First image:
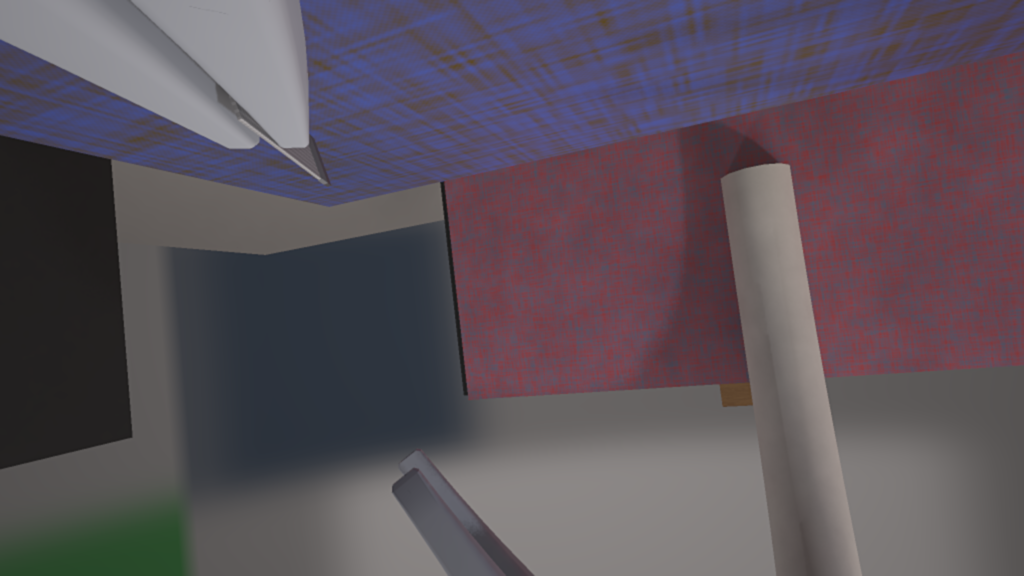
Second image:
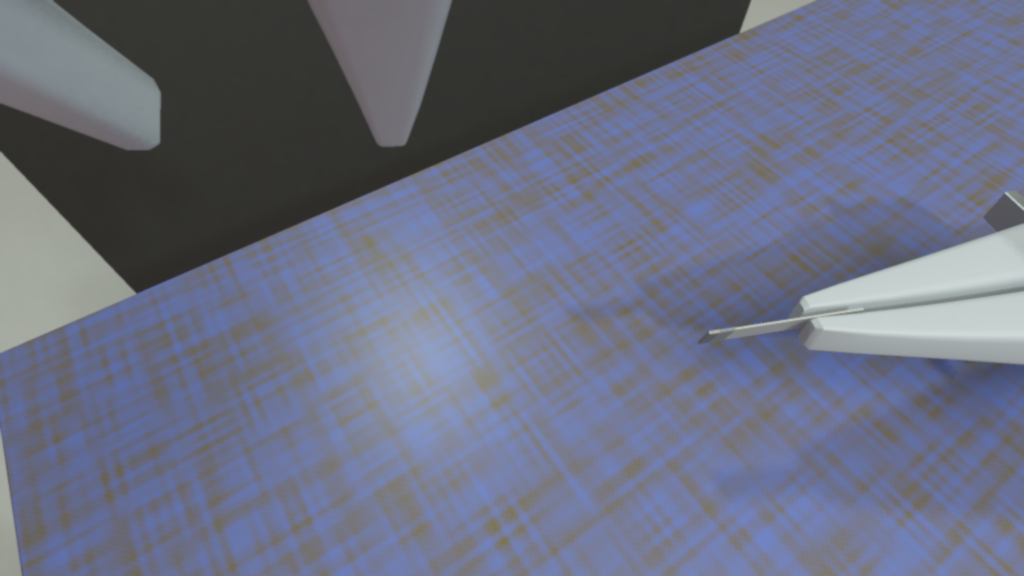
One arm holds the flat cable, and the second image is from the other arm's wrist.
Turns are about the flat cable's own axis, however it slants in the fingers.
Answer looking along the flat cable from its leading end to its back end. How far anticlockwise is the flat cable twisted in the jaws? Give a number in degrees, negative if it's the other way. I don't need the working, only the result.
-18

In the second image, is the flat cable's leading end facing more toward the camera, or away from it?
toward

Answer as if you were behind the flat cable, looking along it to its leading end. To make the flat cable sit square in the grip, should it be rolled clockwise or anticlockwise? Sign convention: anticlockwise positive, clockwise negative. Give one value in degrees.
-18

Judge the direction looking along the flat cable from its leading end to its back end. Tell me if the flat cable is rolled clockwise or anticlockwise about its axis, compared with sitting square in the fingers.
clockwise
